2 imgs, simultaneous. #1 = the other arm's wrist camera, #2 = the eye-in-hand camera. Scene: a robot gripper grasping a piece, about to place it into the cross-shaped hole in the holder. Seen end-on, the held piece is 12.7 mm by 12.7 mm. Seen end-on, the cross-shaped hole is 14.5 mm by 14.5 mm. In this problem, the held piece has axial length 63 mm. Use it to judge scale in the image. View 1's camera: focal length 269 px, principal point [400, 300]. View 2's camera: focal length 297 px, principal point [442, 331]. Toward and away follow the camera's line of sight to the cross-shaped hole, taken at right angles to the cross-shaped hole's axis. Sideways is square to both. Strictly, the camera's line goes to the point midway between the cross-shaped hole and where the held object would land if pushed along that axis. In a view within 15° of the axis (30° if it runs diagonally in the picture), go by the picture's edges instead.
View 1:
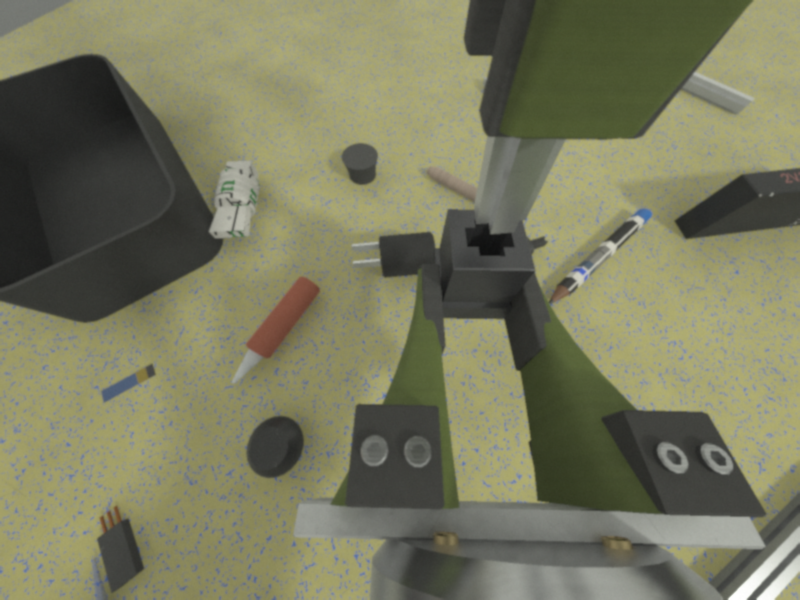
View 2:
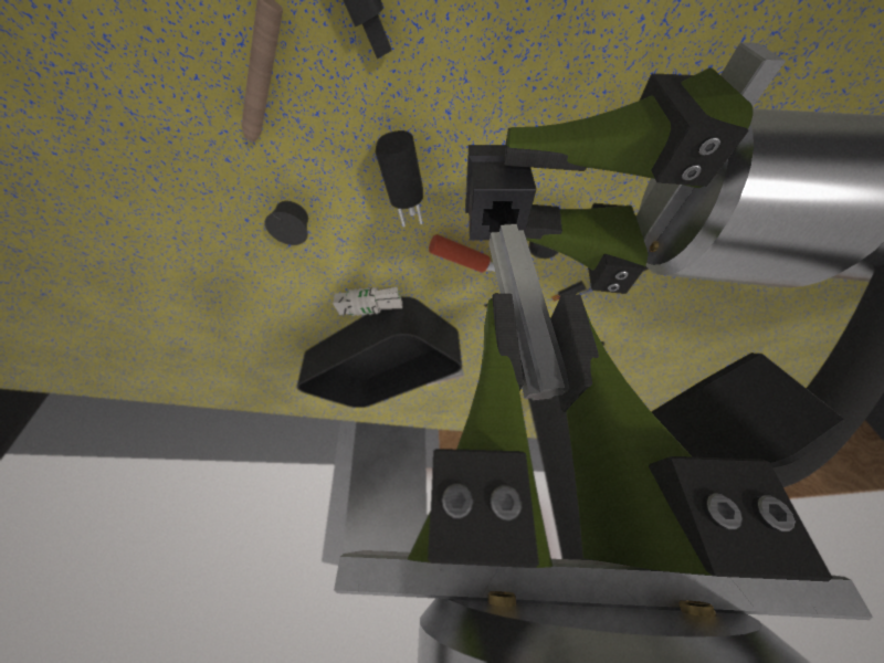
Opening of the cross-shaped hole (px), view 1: [489, 237]
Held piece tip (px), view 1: [499, 212]
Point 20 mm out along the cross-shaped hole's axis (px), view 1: [513, 182]
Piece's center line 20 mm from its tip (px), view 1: [520, 150]
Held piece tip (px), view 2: [505, 237]
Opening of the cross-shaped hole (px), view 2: [500, 217]
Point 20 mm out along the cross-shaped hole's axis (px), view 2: [504, 249]
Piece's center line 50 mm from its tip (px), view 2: [536, 354]
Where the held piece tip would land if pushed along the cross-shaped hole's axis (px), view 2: [503, 219]
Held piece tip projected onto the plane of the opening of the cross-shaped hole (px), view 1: [486, 240]

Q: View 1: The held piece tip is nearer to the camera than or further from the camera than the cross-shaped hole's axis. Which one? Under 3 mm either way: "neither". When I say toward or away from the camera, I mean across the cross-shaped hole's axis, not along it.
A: neither

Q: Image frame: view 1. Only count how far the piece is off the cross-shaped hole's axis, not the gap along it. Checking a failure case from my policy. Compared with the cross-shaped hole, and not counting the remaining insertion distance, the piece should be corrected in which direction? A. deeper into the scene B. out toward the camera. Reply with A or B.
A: A

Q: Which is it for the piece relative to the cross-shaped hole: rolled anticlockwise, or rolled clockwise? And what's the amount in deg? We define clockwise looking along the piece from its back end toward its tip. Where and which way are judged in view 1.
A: 0 degrees

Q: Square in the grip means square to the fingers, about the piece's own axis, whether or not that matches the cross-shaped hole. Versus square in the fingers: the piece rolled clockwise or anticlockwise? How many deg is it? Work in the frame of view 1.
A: Clockwise, 1 degree

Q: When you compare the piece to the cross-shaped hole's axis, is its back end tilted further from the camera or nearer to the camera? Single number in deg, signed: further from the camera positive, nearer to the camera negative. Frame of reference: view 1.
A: -11

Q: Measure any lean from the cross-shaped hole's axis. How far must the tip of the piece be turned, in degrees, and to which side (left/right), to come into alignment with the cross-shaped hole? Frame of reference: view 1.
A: 4 degrees, left

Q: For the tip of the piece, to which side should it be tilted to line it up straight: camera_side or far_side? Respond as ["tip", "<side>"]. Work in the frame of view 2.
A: ["tip", "far_side"]
